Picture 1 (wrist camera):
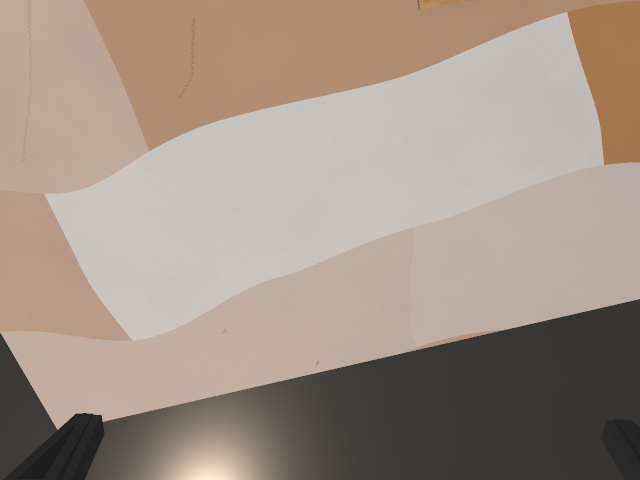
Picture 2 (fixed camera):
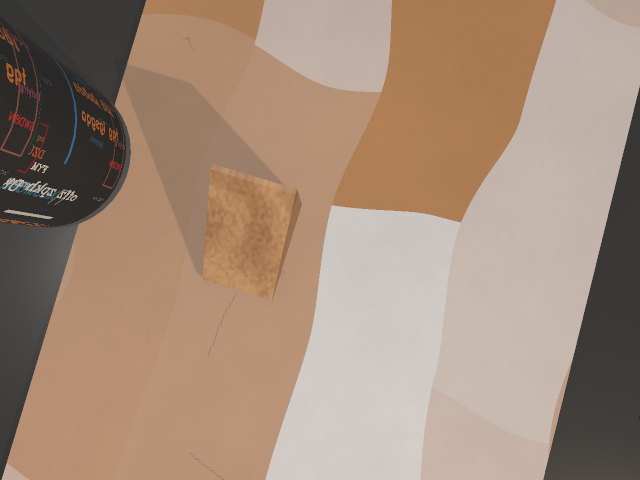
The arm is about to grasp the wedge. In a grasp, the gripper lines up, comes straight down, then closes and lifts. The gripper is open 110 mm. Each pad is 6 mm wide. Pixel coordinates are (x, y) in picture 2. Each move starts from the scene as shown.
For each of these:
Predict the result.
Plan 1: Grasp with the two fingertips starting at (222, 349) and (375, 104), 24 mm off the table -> It slips out as the fingers close.
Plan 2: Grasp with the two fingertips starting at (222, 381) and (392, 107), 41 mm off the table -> The fingers miss it, and close on air.
